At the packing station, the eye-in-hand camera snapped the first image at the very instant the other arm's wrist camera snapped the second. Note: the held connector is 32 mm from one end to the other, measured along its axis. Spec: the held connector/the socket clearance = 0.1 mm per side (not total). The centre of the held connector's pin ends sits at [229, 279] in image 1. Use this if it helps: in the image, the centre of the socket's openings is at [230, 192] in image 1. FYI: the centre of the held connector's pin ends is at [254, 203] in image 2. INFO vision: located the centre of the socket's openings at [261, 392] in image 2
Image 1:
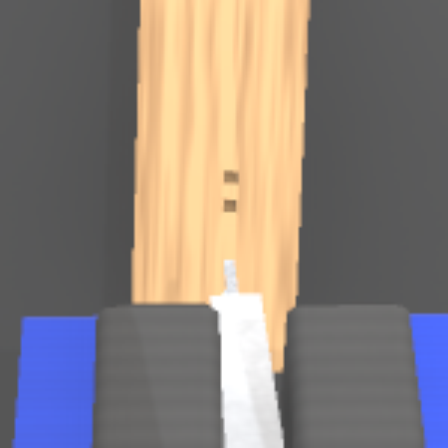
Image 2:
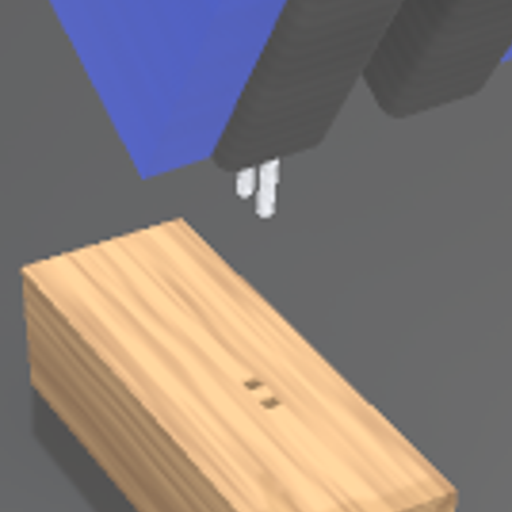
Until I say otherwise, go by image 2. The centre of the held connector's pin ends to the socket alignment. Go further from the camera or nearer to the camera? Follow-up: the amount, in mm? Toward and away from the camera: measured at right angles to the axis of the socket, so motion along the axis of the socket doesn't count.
0.2 mm further
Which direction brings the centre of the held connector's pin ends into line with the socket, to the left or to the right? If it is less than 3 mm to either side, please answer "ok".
ok
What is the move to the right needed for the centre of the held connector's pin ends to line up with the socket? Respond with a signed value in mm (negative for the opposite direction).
0.5
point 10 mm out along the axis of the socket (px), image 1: [234, 246]
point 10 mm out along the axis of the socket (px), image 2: [262, 272]
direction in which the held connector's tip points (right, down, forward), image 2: [-0.06, 0.66, 0.75]
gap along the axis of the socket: 15.5 mm
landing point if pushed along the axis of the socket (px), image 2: [253, 394]
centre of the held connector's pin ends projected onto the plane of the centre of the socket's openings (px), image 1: [223, 191]
